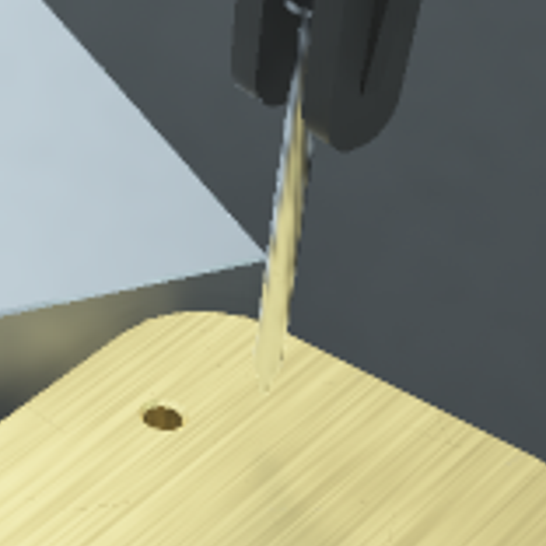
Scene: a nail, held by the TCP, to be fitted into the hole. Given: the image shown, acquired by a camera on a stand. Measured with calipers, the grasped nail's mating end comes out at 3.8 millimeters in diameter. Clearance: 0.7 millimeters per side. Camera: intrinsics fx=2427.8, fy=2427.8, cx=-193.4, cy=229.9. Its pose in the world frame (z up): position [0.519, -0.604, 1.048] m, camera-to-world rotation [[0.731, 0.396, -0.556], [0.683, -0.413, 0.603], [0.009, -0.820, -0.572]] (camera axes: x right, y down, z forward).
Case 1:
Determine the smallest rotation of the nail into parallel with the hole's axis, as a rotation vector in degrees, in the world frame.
[0, 0, 0]
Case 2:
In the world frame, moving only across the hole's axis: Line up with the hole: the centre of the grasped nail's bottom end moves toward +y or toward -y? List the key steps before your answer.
Move to the right ≈ -12.7 mm, along [0.86, 0.51, 0.00]
Move away from the viewer ≈ 1.9 mm, along [-0.51, 0.86, 0.00]
y: -12.7 × 0.51 + 1.9 × 0.86 = -4.8 mm
So: -y
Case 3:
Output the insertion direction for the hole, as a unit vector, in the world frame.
[0.00, 0.00, -1.00]
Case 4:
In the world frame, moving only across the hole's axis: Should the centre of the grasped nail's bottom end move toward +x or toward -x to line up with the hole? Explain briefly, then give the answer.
Move to the right ≈ -12.7 mm, along [0.86, 0.51, 0.00]
Move away from the viewer ≈ 1.9 mm, along [-0.51, 0.86, 0.00]
x: -12.7 × 0.86 + 1.9 × -0.51 = -11.9 mm
So: -x
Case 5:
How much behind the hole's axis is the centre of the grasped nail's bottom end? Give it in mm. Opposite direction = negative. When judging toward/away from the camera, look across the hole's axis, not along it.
-1.9
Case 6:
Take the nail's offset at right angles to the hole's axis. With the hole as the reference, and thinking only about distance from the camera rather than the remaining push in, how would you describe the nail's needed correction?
Further from the camera
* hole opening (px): x=163, y=414
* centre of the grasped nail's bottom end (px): x=262, y=396
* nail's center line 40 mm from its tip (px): x=298, y=142
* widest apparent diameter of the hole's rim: 39 px
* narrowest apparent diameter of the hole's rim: 24 px
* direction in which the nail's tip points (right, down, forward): [0.00, 0.82, 0.57]
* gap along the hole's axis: 7.0 mm
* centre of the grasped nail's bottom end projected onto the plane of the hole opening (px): x=256, y=437
